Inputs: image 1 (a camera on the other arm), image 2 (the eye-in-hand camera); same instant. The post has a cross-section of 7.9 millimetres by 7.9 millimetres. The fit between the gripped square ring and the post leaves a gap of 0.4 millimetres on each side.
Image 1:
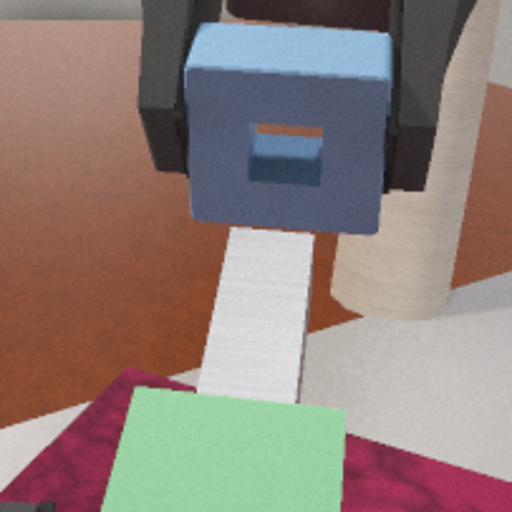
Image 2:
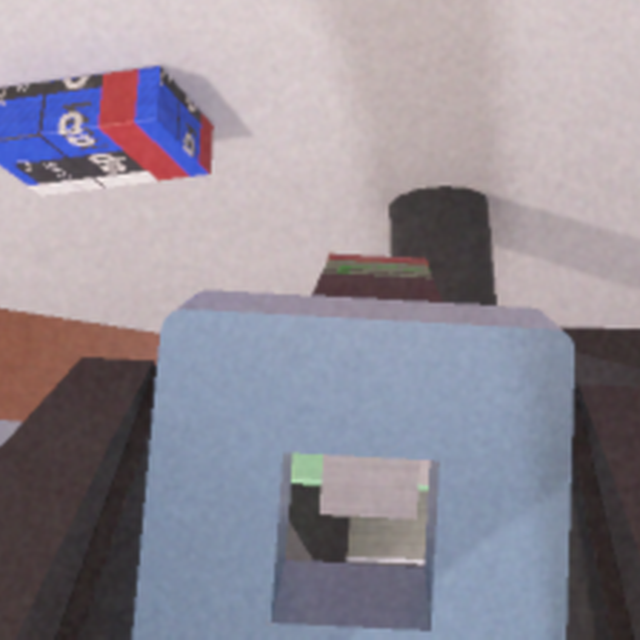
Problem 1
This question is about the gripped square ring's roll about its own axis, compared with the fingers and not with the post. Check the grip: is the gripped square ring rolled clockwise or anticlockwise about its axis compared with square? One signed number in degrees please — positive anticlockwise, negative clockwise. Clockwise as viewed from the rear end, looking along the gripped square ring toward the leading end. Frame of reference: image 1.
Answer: 0
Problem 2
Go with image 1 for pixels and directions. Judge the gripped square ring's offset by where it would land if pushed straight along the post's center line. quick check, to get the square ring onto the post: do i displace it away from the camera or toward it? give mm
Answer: toward the camera, 4.1 mm
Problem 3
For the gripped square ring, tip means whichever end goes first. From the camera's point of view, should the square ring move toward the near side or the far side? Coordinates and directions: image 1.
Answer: Toward the near side.
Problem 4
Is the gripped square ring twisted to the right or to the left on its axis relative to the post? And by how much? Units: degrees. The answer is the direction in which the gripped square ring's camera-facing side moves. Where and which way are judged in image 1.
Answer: 0°
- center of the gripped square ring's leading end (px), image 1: (284, 155)
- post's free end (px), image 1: (272, 261)
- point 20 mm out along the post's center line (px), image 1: (291, 138)
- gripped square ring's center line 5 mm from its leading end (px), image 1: (288, 130)
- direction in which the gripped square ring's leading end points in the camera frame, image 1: [-0.15, 0.55, -0.82]
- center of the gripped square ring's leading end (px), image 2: (359, 489)
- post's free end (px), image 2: (371, 465)
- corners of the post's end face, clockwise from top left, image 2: (326, 411), (422, 416), (416, 519), (319, 514)
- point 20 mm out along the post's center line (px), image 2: (369, 549)
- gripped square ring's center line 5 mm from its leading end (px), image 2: (357, 514)
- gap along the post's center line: 22.0 mm
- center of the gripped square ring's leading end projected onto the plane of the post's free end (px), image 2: (363, 411)
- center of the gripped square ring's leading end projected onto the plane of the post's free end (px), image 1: (262, 290)
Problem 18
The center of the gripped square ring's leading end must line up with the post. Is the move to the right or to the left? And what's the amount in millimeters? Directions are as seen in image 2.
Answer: 0.7 mm right
